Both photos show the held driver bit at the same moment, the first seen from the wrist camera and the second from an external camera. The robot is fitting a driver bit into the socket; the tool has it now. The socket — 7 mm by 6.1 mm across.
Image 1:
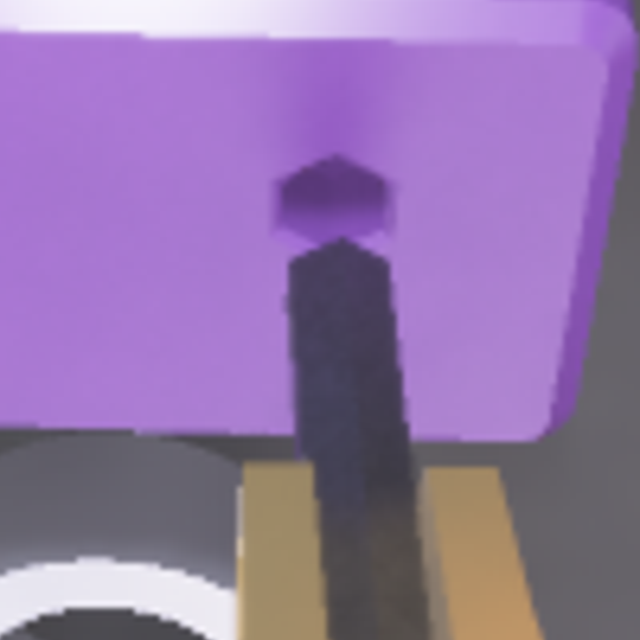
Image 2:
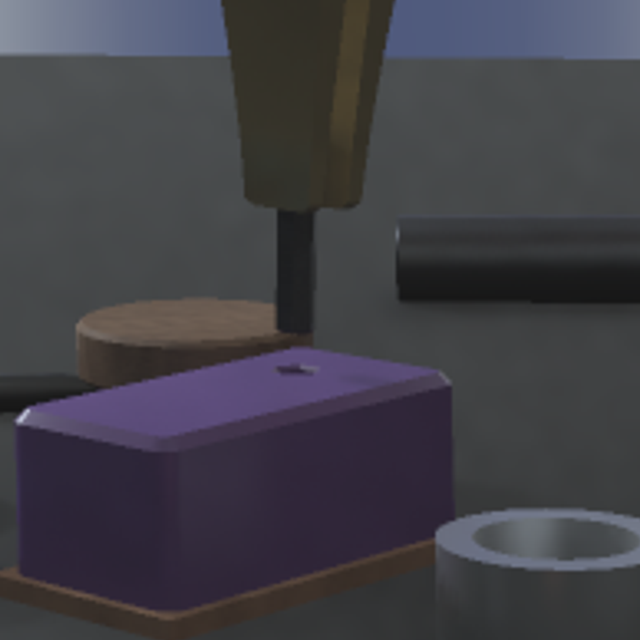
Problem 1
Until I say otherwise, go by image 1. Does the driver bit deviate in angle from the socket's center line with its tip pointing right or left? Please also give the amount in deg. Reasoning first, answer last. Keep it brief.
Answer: Tip at (336, 277)
20 mm back along its center line: (359, 531)
If it were straight, that would be at (338, 527)
The difference has a component of 21.1 px right
At about 19.65 px/mm, that's 21.1 / 19.65 = 1.1 mm
Its rear end leans asin(1.1 / 20) = 3° that way, so its tip points left
So: Left, 3°
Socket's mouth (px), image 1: (333, 211)
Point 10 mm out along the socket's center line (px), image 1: (334, 322)
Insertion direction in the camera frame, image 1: [0.06, -0.73, 0.68]
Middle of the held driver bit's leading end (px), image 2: (295, 331)
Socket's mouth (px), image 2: (295, 369)
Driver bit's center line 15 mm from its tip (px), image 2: (297, 236)
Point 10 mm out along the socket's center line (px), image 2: (294, 306)
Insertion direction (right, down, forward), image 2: [0.03, 1.00, 0.00]
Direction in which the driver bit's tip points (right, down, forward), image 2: [-0.02, 1.00, -0.03]
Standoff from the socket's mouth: 6.1 mm
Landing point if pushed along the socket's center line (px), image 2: (296, 369)
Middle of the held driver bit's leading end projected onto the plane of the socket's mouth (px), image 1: (336, 211)

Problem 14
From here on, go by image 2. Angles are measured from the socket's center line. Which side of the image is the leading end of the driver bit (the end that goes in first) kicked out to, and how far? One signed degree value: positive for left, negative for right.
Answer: 3°

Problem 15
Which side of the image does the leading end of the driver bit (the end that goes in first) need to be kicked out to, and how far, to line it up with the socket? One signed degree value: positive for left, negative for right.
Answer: -3°

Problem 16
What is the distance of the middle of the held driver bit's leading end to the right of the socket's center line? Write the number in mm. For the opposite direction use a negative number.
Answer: 0.1
